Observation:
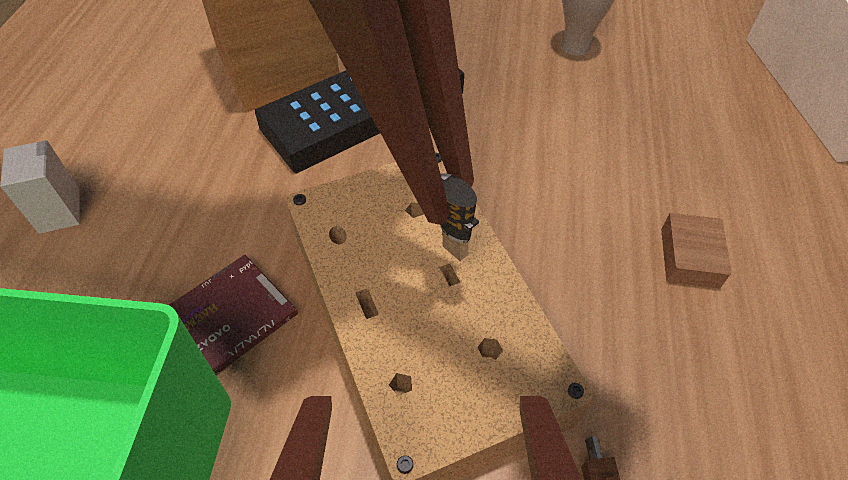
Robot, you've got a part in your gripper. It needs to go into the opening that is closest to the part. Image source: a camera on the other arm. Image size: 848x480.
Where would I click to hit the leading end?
(455, 251)

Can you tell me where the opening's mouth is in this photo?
(449, 273)

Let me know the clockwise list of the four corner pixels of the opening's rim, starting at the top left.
(439, 266), (450, 262), (460, 281), (449, 285)

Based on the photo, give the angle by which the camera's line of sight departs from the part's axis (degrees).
35

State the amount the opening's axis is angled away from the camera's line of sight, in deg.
33

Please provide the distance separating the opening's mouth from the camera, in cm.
24.9 cm

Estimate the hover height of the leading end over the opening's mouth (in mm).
19.1

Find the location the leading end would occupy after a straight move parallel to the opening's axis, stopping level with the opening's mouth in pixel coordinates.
(453, 278)

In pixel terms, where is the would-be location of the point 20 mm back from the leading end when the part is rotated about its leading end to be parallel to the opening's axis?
(458, 218)

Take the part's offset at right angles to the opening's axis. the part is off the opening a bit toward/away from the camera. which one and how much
toward, 2.2 mm

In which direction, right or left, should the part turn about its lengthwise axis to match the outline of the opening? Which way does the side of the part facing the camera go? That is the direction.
Left

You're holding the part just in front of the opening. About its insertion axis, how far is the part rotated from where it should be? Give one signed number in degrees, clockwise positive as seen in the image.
-19°

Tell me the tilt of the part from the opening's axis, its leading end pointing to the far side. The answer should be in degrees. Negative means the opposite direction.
0

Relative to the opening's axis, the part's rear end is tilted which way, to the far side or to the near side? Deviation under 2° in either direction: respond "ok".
ok

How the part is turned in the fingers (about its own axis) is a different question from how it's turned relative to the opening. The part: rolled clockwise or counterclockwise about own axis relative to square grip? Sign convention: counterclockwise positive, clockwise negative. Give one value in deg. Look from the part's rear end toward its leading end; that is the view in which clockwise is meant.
-16

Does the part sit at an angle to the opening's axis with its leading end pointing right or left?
Right

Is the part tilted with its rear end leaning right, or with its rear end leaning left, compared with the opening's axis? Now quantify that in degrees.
3° left

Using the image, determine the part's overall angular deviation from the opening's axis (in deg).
3
